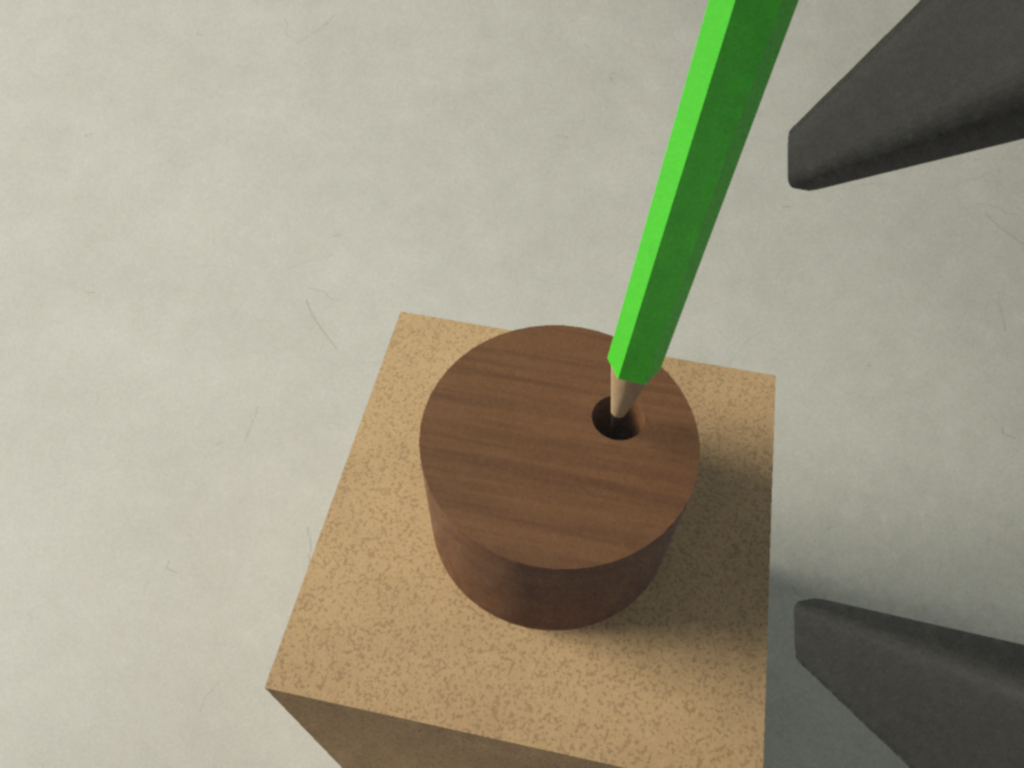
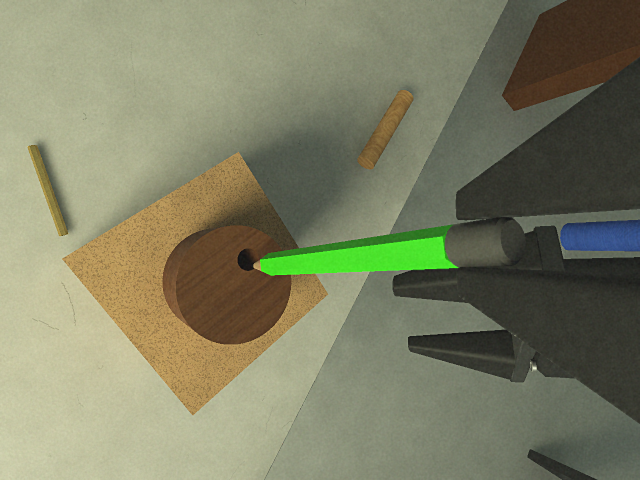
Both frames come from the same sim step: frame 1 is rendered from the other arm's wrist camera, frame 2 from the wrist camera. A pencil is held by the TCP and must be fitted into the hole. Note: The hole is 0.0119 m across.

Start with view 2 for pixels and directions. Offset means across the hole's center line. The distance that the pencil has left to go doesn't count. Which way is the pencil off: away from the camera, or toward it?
away

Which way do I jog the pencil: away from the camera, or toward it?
toward

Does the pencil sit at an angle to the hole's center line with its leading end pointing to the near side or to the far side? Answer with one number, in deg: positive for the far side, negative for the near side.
-0.6

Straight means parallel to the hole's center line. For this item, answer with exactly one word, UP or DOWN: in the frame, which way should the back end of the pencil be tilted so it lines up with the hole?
DOWN
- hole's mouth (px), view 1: [618, 417]
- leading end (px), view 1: [613, 425]
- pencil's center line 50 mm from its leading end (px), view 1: [666, 265]
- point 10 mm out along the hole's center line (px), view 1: [623, 393]
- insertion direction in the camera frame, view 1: [-0.01, 0.55, 0.83]
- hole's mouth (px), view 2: [248, 259]
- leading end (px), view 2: [252, 265]
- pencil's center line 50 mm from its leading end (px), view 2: [296, 261]
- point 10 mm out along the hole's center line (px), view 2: [255, 260]
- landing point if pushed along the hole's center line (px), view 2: [250, 265]
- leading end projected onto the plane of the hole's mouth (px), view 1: [612, 430]
